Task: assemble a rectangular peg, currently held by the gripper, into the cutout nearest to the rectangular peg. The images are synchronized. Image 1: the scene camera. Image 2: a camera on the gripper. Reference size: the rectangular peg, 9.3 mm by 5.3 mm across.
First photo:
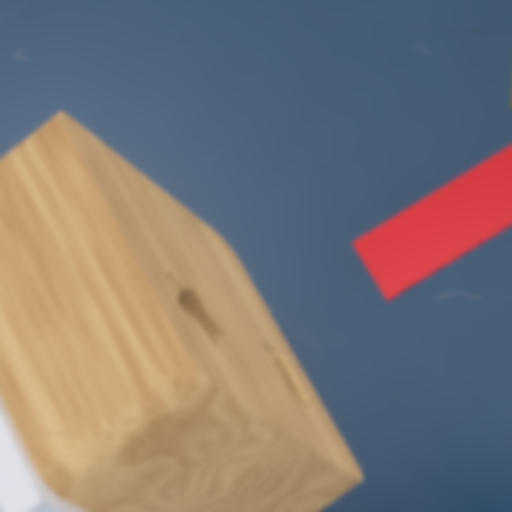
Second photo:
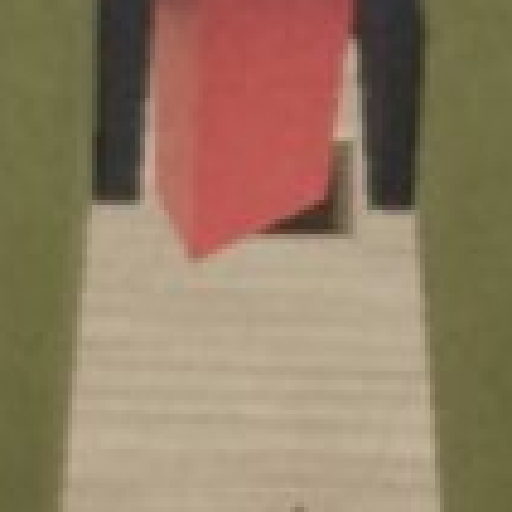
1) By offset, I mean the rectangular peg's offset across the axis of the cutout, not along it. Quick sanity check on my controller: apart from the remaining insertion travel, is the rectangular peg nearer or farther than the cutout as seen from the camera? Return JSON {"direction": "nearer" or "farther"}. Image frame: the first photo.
{"direction": "nearer"}
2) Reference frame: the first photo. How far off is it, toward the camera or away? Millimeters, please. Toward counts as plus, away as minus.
+2 mm
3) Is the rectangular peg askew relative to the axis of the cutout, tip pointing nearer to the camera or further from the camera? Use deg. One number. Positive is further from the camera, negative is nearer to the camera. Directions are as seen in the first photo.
-8
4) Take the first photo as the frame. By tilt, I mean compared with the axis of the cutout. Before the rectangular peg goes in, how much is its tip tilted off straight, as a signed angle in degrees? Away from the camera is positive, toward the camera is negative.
-8°
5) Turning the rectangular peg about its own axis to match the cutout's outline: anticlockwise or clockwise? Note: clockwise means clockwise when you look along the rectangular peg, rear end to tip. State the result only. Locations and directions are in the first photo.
clockwise
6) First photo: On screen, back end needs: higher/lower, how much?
Higher, 5°
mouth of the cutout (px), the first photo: (287, 374)
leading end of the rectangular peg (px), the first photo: (370, 272)
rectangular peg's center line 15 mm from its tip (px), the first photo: (461, 216)
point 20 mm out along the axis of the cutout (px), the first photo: (398, 292)
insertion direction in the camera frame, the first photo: [-0.79, 0.59, 0.20]
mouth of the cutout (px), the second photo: (276, 183)
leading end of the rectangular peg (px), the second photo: (239, 193)
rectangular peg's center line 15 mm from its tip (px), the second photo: (246, 97)
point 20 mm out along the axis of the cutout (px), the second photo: (287, 119)
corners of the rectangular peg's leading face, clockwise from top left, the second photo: (154, 189), (286, 124), (325, 198), (191, 265)
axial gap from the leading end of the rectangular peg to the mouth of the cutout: 19 mm
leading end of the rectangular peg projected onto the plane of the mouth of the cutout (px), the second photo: (234, 247)
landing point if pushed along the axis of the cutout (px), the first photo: (265, 350)
